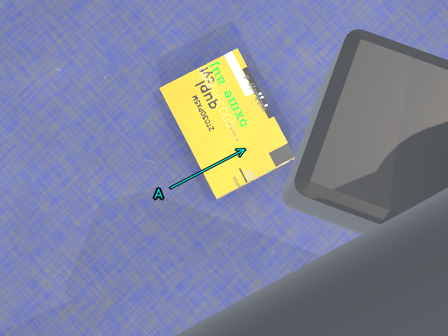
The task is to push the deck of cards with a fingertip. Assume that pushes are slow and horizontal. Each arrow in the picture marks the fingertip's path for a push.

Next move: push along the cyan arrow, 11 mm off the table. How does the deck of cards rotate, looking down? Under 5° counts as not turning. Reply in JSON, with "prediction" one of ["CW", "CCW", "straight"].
{"prediction": "CCW"}
